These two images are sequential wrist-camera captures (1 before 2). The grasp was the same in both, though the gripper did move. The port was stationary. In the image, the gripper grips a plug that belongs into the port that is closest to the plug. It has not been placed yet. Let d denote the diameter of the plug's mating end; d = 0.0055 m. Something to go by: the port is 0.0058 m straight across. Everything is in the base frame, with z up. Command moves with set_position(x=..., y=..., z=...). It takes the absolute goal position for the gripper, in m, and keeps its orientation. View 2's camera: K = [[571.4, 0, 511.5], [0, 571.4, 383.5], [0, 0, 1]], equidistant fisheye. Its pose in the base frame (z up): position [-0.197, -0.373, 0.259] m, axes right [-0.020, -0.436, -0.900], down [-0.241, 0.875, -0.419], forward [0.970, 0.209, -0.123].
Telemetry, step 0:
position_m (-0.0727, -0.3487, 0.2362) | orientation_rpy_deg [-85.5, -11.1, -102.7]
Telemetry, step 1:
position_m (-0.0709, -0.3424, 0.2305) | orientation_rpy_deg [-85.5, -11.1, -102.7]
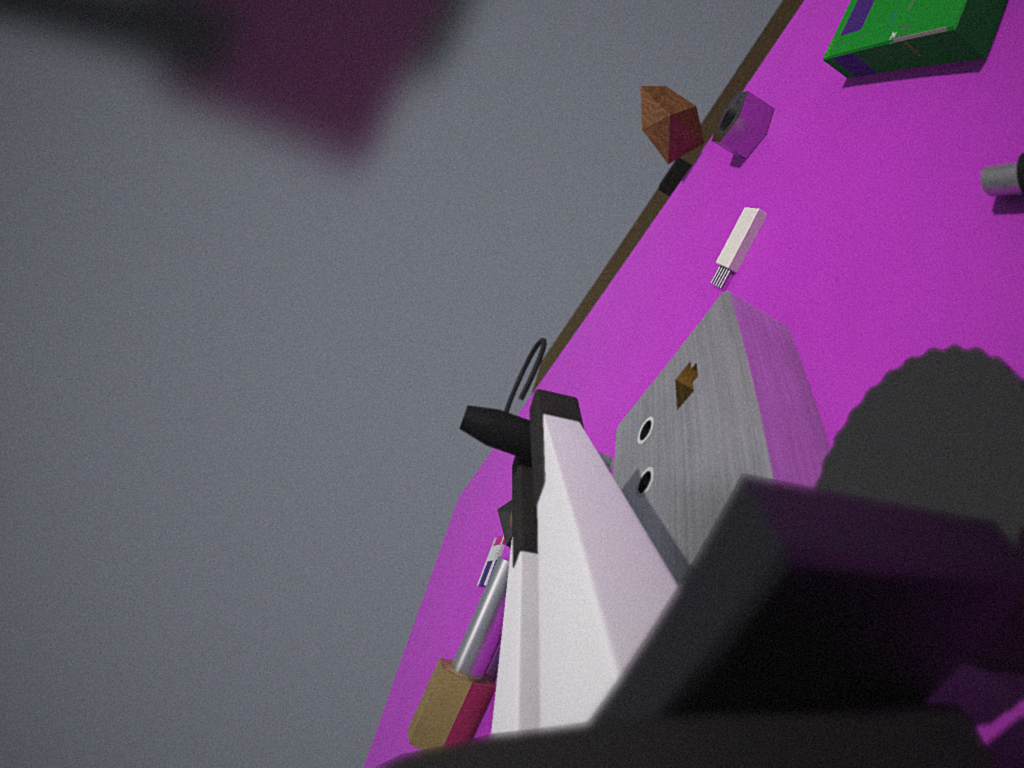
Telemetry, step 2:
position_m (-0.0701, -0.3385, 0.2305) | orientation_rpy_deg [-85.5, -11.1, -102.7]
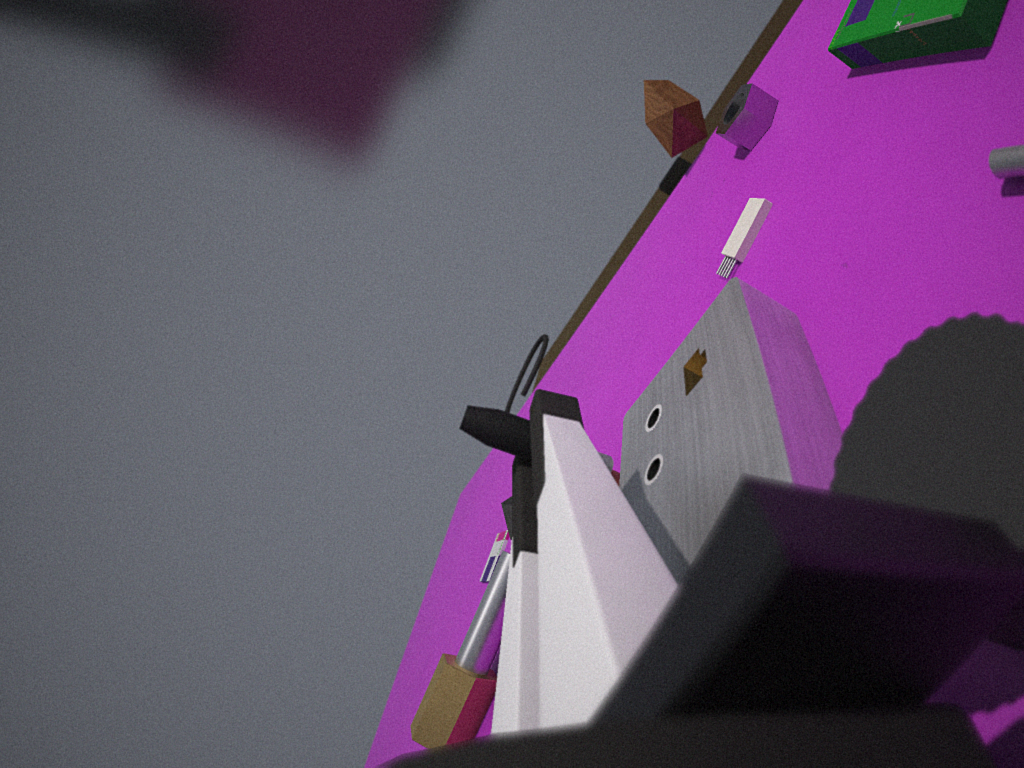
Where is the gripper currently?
(-0.0701, -0.3385, 0.2305)
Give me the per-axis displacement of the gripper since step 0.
(0.0026, 0.0102, -0.0057)
